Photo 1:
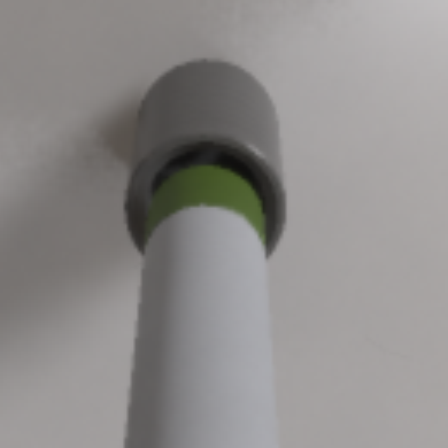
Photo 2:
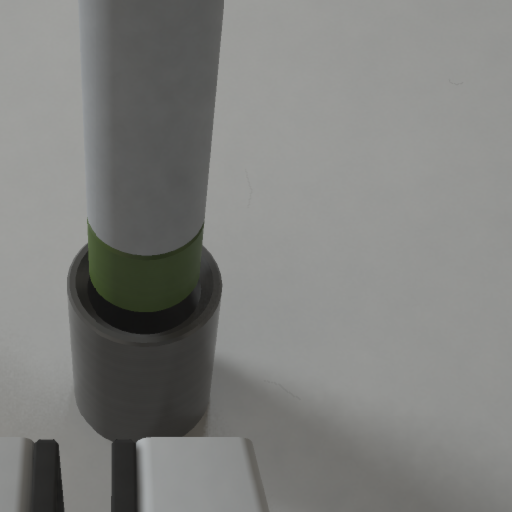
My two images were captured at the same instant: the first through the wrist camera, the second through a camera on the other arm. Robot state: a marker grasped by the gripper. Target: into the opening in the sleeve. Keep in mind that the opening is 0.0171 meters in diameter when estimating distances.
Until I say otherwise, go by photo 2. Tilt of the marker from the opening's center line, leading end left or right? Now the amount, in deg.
0.1° left
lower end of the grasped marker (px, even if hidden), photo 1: [205, 219]
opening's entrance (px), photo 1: [205, 213]
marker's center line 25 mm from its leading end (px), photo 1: [203, 308]
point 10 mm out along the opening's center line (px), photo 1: [205, 245]
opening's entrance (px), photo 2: [144, 280]
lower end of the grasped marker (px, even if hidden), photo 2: [144, 271]
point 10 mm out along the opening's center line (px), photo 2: [145, 235]
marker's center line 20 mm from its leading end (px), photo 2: [146, 176]
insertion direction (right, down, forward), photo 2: [0.01, 0.70, 0.72]
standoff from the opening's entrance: 2.0 mm
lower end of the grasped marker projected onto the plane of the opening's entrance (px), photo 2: [143, 280]
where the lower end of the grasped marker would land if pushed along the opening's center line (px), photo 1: [205, 213]
